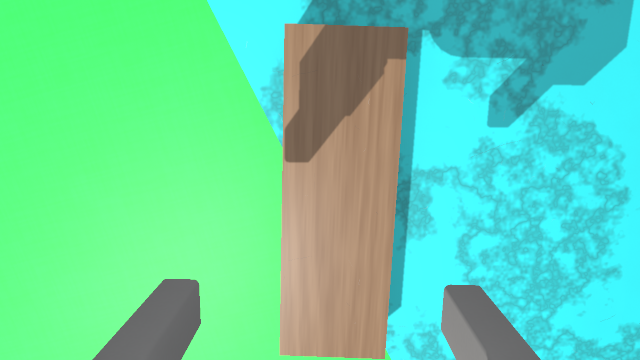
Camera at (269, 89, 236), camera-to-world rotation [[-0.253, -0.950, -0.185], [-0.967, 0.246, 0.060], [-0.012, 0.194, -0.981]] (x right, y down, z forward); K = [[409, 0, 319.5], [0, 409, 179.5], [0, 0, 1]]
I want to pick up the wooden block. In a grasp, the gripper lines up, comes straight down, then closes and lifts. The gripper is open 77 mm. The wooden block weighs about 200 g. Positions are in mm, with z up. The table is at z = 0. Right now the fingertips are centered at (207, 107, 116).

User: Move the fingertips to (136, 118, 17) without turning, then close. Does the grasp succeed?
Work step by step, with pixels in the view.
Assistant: Open fingertips: (269, 331) and (399, 334)
Their height above the table: 17 mm
Way in: clear.
The fingers overlap it by 17 mm from their tips.
Width at the pads: 57 mm
Once gripped, the pads press on it head-on.
Weight: about 200 g
Center of mass: (337, 196), 83 mm horizontally from the middle of where it's gripped
The pads can hold that.
Answer: Yes.
